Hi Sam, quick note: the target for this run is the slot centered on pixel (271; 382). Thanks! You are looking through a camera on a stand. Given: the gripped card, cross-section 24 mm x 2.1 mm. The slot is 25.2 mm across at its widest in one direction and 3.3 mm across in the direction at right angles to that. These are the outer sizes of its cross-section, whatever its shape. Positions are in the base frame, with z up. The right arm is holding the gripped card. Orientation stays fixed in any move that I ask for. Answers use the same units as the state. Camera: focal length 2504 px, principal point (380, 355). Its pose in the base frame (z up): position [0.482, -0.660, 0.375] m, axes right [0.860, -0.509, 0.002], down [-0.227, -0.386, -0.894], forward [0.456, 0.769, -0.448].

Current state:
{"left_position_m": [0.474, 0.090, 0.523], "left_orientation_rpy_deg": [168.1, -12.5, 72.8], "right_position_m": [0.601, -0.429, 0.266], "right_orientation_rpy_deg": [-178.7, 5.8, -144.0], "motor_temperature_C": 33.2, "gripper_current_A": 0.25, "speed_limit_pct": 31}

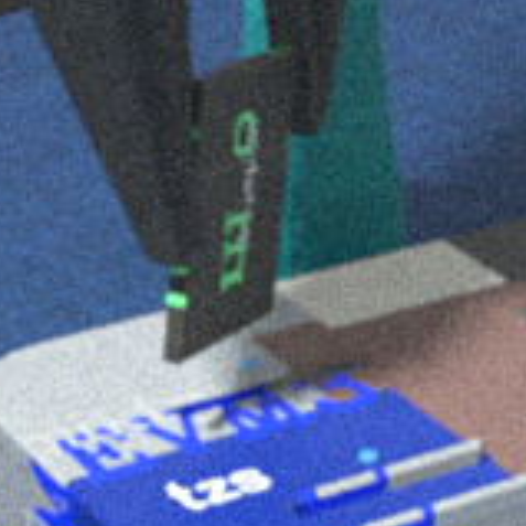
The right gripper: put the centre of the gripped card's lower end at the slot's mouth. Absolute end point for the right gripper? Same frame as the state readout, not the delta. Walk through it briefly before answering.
Now at [0.601, -0.429, 0.266]
Move by [0.009, 0.004, -0.010]
x: 0.601 + 0.009 = 0.610
y: -0.429 + 0.004 = -0.425
z: 0.266 - 0.010 = 0.256
So: [0.610, -0.425, 0.256]
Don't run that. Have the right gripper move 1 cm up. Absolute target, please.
[0.601, -0.429, 0.276]
